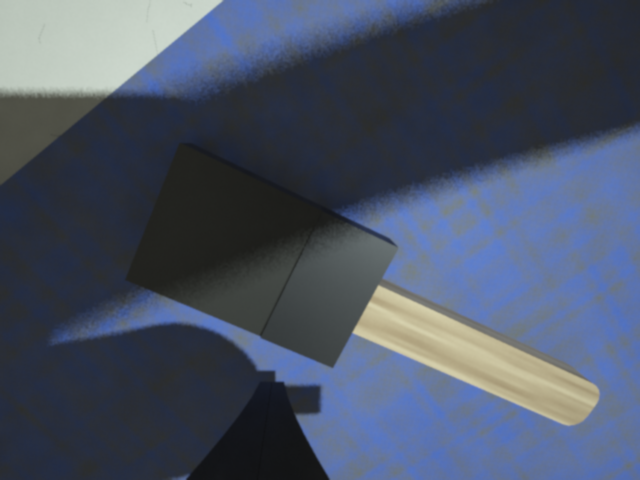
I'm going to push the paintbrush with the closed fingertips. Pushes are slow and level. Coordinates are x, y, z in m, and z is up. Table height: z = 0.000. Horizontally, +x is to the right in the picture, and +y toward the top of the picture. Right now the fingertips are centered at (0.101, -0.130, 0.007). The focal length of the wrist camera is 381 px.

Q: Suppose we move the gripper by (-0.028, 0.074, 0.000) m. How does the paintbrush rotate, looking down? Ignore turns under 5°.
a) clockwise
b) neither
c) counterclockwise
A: a

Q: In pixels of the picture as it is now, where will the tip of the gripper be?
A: (172, 176)

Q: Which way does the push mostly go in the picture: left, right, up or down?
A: up

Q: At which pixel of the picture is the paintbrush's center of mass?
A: (349, 296)

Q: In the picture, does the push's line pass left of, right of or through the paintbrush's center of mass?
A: Left of it
